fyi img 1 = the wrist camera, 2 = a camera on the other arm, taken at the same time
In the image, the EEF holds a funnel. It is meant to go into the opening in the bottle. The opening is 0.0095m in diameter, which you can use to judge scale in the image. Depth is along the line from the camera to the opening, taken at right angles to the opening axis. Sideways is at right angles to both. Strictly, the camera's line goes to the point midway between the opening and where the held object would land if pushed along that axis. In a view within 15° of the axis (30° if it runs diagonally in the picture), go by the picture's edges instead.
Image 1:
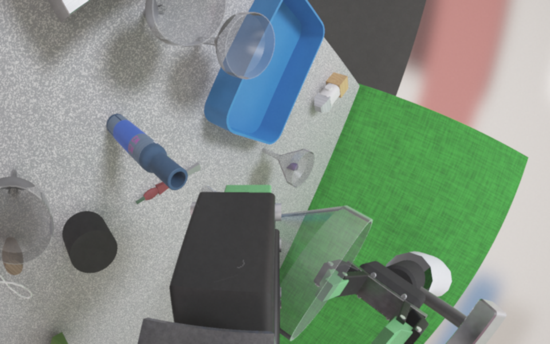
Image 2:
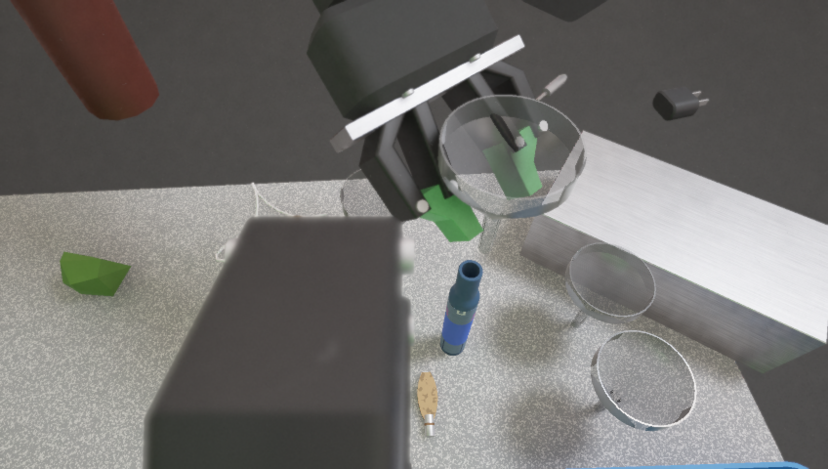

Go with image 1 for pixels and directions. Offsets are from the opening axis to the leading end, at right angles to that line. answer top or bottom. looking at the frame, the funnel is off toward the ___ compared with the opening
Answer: top

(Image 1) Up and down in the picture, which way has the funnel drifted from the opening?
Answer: Up

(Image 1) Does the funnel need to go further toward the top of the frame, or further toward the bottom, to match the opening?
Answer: Further toward the bottom
